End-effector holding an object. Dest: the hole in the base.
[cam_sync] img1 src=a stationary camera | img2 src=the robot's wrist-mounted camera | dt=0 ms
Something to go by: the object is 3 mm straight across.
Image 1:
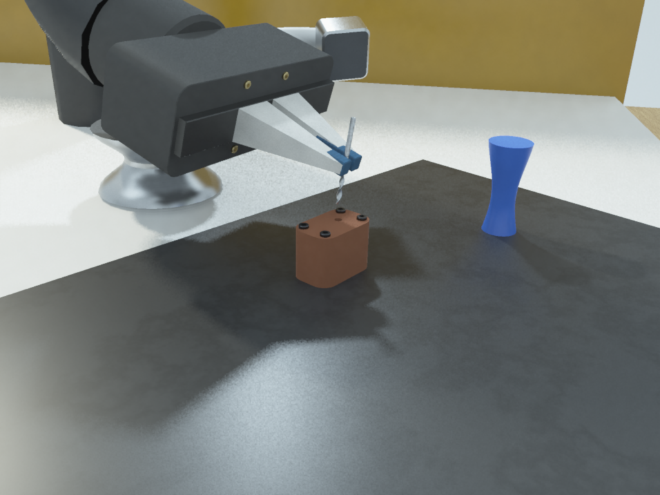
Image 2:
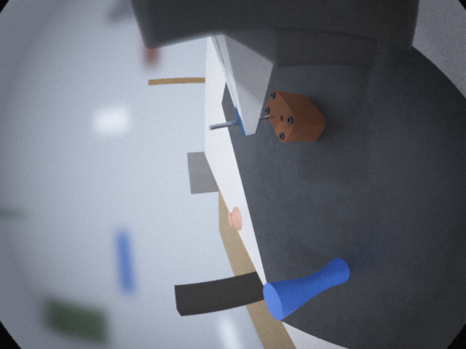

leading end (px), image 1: [337, 204]
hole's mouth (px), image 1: [338, 219]
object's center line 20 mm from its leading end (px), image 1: [343, 169]
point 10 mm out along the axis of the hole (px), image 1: [338, 203]
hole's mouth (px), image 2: [281, 118]
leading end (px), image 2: [273, 116]
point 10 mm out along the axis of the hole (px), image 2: [270, 117]
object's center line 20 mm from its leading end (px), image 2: [250, 120]
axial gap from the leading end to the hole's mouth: 8.6 mm
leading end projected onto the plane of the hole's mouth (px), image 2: [283, 117]
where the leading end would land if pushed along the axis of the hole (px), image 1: [337, 218]
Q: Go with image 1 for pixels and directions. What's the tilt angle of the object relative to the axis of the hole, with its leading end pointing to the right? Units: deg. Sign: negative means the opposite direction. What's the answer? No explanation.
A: -9
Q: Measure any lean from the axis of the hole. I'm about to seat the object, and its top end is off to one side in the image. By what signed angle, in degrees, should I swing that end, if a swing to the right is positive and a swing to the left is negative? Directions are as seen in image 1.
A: -9°
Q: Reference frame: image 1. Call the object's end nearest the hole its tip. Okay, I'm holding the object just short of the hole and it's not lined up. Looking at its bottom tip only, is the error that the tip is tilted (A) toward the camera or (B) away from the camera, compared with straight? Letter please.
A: A
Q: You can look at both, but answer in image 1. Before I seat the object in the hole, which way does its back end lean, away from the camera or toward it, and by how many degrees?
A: Away from the camera, by 13 degrees.
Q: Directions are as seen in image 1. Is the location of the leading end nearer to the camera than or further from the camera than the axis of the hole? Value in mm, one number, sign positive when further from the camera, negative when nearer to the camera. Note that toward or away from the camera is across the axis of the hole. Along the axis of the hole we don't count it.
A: +2.3
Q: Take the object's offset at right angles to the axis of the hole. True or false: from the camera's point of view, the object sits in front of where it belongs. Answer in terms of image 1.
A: False
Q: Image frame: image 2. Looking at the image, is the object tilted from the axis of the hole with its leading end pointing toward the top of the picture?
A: yes
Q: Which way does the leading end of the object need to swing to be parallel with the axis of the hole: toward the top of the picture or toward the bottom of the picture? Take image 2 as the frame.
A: down
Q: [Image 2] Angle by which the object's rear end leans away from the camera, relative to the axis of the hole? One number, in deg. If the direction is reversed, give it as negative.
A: -13
